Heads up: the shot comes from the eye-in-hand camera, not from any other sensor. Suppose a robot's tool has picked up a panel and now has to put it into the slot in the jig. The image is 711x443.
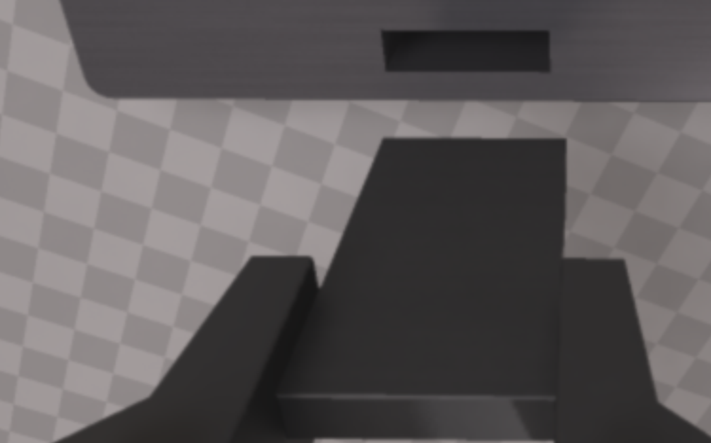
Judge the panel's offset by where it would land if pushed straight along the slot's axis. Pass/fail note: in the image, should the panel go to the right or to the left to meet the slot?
To the left

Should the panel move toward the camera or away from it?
toward

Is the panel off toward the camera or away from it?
away
